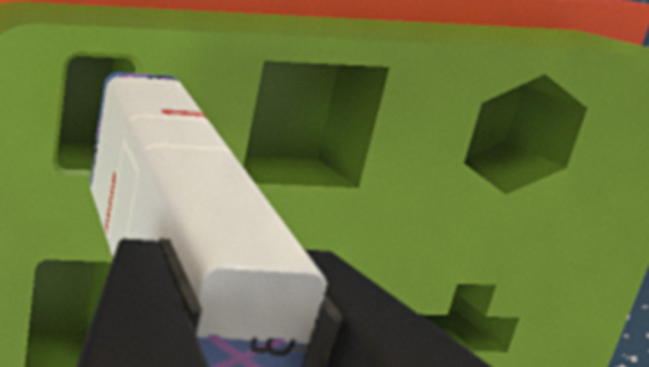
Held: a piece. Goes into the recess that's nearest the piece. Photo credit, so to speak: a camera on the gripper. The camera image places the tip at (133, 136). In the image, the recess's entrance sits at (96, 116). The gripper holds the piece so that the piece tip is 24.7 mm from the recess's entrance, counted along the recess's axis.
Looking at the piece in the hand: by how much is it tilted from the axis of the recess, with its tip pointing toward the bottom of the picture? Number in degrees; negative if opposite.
-4
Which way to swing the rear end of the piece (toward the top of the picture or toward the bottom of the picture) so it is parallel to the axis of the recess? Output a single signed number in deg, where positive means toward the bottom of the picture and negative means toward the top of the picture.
-4
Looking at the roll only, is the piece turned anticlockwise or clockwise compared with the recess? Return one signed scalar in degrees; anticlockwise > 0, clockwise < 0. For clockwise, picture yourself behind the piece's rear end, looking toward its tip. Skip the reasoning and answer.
0
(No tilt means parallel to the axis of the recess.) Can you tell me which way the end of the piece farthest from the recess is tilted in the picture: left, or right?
Left
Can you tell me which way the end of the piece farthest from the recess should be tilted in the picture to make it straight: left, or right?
Right
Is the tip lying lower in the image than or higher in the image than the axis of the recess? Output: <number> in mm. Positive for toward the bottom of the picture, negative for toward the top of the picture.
-2.3
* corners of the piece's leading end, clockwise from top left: (106, 71), (181, 75), (158, 196), (88, 192)
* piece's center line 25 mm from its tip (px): (156, 183)
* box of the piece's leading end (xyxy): [88, 71, 181, 196]
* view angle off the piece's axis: 23 deg
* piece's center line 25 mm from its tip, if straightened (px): (165, 174)
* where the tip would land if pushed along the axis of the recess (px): (108, 106)
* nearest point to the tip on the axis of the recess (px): (119, 146)
